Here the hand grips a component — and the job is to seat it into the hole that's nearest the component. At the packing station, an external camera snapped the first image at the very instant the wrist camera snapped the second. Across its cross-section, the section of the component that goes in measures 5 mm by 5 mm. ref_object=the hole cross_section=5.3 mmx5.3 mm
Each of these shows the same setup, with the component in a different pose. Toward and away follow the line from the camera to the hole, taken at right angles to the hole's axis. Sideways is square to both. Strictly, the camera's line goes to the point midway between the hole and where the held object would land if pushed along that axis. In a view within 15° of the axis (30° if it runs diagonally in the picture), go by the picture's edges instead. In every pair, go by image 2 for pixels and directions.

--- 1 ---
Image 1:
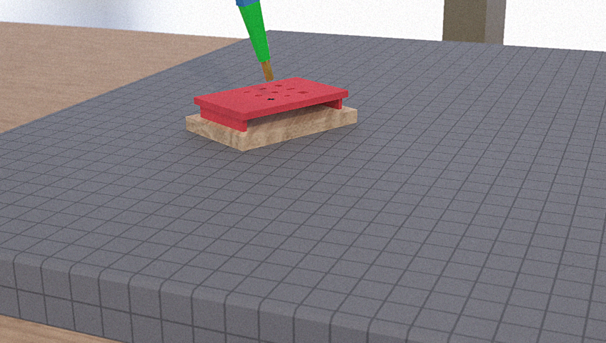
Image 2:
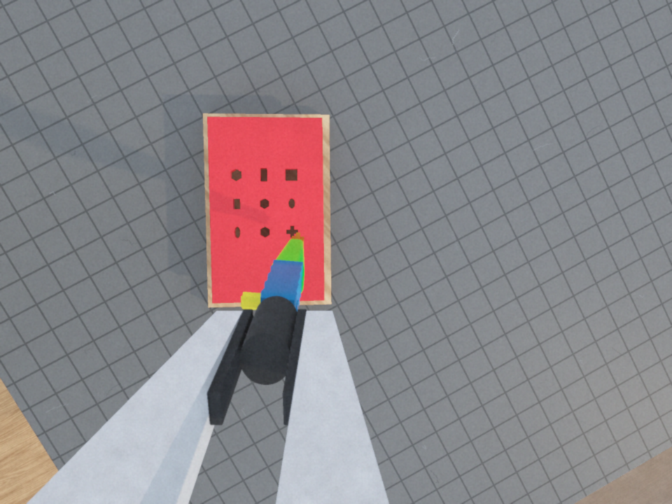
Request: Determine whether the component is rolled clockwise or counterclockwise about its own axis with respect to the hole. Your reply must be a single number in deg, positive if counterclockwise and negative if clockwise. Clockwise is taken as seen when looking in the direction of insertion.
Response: -4.9
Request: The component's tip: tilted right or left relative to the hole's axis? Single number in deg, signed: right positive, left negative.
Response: 4.9
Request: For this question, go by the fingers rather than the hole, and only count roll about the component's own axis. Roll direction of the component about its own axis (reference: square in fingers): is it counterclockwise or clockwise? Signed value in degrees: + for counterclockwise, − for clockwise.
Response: -4.9
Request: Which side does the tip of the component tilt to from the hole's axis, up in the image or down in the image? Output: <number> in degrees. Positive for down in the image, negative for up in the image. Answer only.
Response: -13.8
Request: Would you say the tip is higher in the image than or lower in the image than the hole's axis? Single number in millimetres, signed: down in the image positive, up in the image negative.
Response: 2.3
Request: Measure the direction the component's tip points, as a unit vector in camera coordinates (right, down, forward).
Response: [0.00, -0.30, 0.96]

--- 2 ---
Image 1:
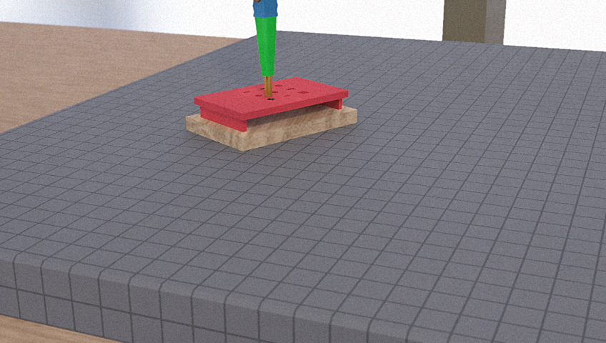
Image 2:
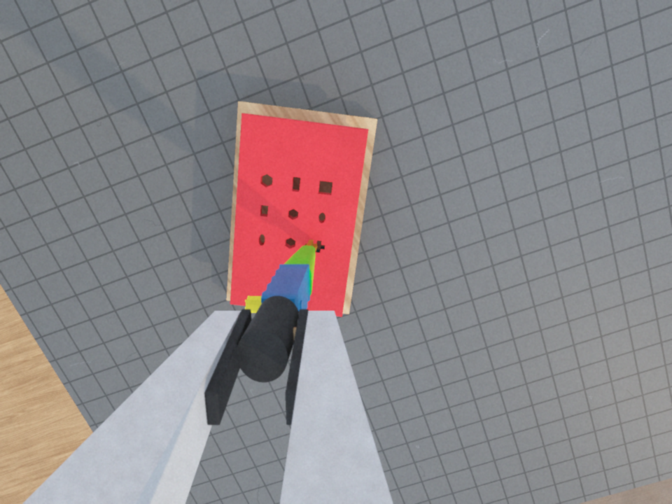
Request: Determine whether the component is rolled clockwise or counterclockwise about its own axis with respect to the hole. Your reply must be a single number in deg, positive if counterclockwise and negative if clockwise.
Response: 7.8
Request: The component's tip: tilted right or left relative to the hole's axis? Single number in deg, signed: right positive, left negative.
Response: 4.0
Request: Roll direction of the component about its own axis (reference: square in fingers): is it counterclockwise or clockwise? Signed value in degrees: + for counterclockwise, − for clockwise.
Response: 0.7
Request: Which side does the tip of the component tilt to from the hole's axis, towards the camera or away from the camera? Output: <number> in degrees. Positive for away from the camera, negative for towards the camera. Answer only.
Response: 1.8
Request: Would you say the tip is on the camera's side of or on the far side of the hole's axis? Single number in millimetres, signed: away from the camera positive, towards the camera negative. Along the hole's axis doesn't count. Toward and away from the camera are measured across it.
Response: -0.6
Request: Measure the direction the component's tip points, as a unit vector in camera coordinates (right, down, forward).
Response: [0.06, -0.26, 0.96]

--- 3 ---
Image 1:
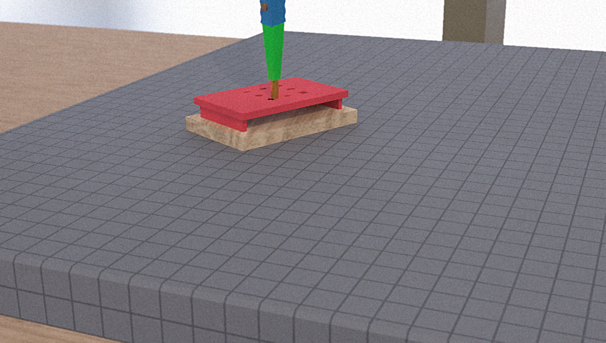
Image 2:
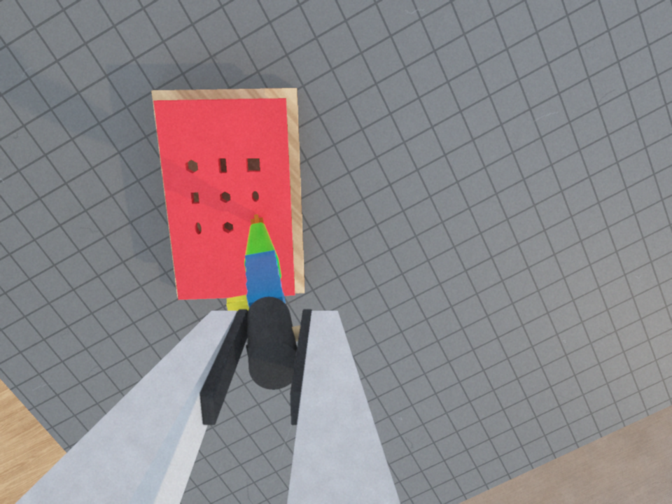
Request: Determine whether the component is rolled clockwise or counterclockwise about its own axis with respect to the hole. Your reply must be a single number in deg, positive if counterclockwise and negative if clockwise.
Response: 5.8
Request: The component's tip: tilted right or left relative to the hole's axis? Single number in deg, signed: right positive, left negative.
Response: -9.9
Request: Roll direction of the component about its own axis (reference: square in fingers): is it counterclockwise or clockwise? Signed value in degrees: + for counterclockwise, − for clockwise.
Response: 6.0
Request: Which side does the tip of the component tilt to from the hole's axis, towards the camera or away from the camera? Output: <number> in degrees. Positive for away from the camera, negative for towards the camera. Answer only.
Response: -2.6
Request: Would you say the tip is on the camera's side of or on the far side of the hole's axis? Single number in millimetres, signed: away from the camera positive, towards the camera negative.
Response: -2.7
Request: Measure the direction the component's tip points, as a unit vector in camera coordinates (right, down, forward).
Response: [-0.19, -0.39, 0.90]

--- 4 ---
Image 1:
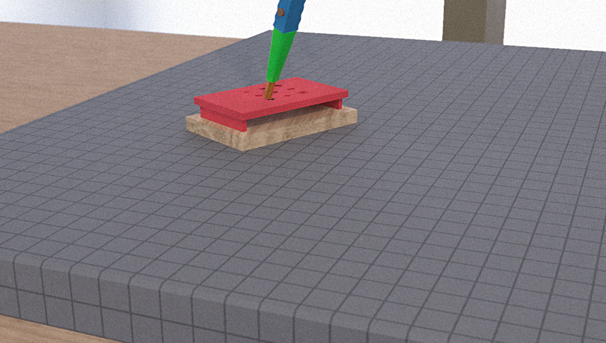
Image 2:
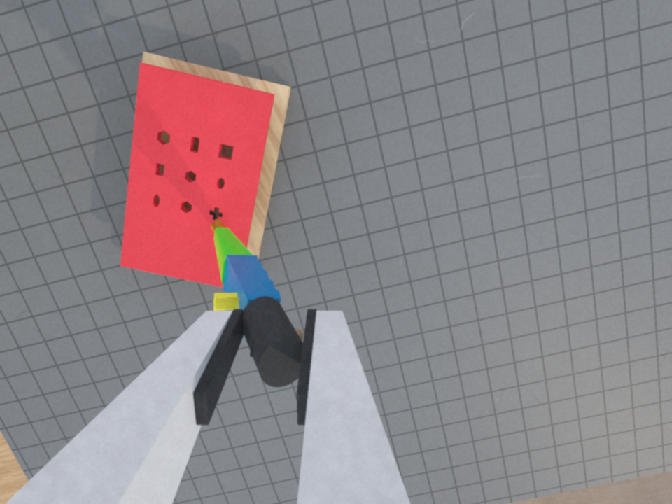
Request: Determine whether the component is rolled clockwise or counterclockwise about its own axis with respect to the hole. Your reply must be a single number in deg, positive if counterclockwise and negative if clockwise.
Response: 3.5
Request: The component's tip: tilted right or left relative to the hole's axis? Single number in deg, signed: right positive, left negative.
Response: -21.8
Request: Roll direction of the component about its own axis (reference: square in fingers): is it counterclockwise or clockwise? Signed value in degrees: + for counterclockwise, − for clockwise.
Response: -10.5
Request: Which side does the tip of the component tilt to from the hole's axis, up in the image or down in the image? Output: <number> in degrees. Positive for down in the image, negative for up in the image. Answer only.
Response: -5.4
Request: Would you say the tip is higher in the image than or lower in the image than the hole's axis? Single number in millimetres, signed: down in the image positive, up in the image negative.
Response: 4.0
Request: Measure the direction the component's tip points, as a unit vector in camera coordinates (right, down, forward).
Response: [-0.37, -0.36, 0.85]

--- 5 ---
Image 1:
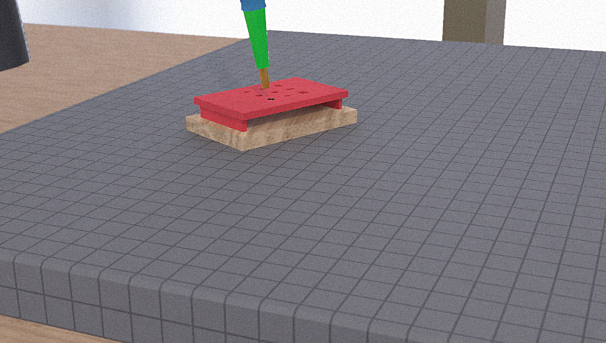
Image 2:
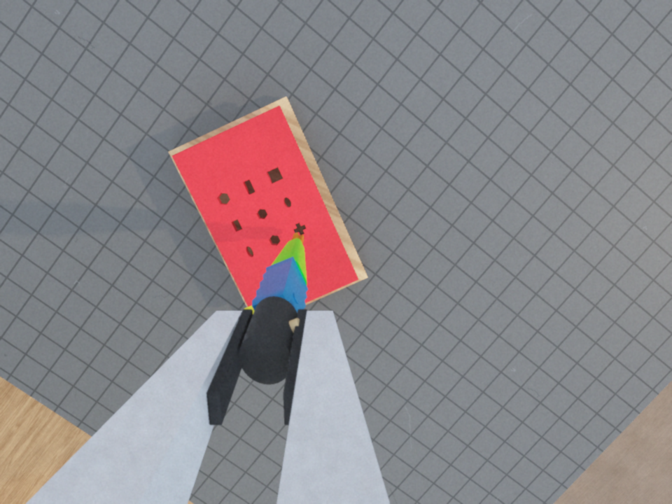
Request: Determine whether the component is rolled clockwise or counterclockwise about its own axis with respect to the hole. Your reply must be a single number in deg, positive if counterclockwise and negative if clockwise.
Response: -1.6
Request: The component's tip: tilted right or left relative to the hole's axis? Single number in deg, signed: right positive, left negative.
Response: 1.3
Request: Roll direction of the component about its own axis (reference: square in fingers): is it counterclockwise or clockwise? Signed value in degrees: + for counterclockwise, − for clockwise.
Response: 22.5
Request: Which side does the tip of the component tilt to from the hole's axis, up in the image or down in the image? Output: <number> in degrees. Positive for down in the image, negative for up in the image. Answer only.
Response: -7.2
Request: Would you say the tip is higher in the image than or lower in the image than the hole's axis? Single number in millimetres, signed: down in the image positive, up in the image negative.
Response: 2.8
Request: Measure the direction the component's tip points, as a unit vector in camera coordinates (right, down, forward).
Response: [0.00, -0.30, 0.96]

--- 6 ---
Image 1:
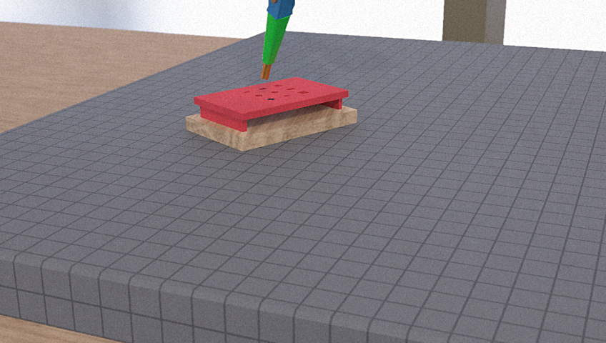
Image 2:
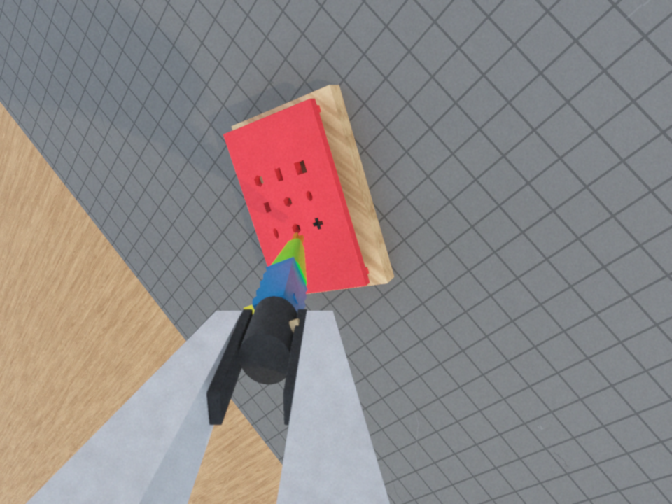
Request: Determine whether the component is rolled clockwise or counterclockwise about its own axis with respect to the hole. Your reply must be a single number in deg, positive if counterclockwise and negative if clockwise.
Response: 2.5
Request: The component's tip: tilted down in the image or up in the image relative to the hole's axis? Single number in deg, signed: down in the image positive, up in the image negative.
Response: -12.0
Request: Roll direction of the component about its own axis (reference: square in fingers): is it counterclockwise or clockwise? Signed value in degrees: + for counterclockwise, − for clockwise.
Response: 21.2
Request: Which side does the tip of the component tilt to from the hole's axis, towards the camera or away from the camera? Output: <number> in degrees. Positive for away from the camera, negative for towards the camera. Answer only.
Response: 26.1
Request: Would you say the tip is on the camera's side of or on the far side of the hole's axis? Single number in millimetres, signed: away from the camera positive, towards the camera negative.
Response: 3.4
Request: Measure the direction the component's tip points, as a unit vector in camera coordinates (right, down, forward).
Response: [0.00, -0.30, 0.96]
